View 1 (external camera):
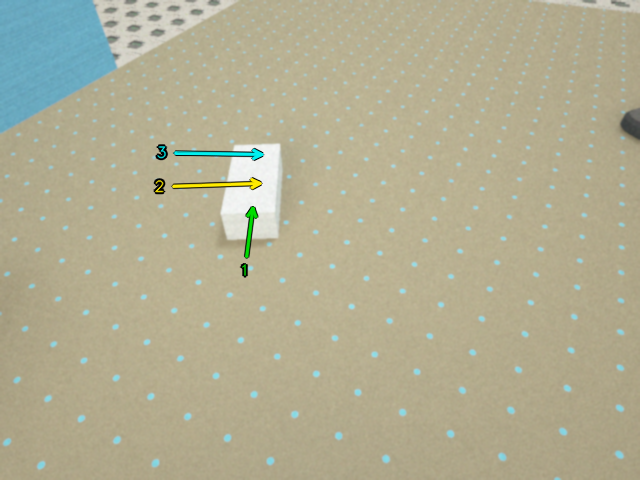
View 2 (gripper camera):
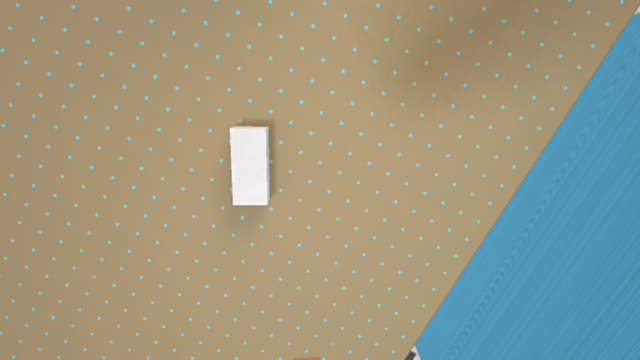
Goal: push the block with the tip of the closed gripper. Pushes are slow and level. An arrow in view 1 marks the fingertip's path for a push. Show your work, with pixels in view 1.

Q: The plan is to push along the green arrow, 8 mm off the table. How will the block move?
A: Center of mass: [255, 189]
Path: [246, 256] to [252, 208]
The line of the push goes through the center of mass.
That leaves almost no lever to turn it.
Answer: It slides along with almost no turn.
